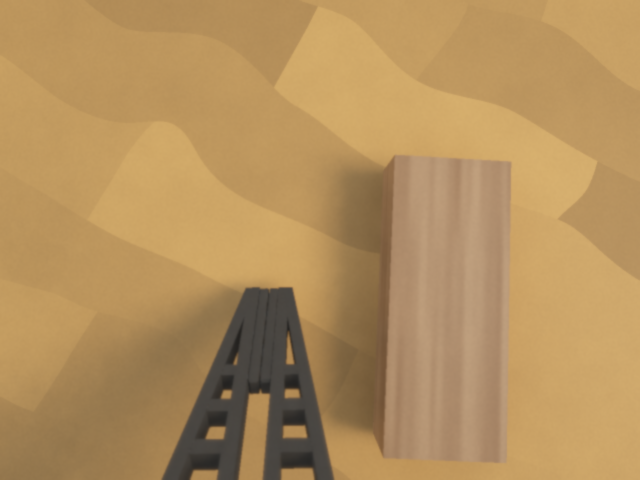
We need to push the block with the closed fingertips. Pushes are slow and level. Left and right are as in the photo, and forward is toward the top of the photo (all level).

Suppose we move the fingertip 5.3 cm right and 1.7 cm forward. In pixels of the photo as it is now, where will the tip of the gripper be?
(464, 232)

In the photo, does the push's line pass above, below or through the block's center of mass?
Above it

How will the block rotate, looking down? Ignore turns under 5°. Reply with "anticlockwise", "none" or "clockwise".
clockwise
